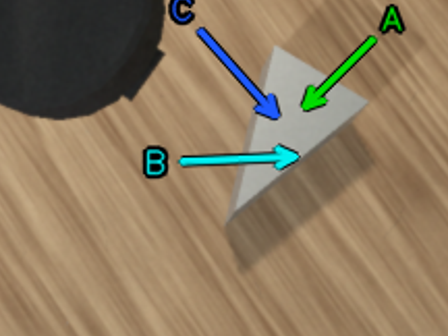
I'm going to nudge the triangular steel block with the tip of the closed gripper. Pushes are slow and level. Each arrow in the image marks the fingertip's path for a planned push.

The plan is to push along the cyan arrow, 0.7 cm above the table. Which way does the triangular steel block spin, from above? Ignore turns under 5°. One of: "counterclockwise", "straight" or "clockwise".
counterclockwise
